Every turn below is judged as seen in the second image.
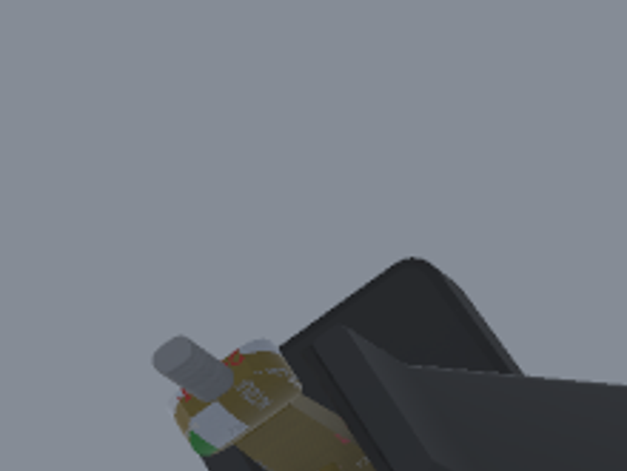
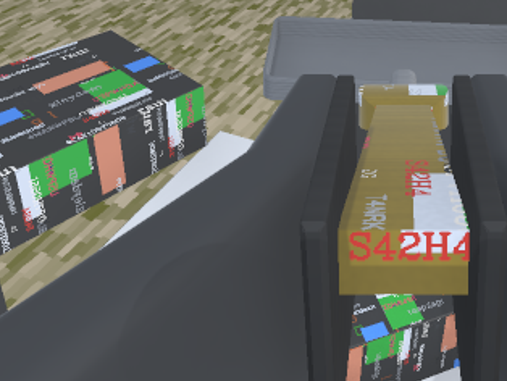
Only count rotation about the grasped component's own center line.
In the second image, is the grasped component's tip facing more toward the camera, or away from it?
Away
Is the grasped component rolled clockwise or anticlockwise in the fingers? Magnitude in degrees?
0°
